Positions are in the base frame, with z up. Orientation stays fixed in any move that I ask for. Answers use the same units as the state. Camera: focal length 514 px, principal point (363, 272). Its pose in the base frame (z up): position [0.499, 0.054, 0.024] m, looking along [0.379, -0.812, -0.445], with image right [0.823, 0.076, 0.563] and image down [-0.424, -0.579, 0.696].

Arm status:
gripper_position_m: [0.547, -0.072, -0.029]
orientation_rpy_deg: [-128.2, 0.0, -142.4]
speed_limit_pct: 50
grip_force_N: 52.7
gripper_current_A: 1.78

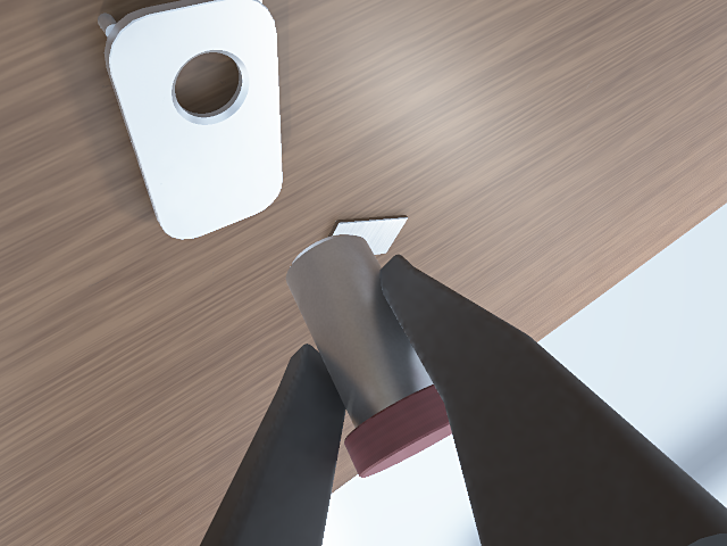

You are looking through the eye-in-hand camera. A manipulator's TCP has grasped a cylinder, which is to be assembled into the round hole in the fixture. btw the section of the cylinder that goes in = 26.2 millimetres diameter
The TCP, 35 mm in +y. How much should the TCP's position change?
[0.000, 0.035, 0.000]

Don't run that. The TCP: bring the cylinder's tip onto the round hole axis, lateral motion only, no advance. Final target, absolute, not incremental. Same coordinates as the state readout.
[0.552, -0.071, -0.029]

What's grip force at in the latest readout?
52.7 N
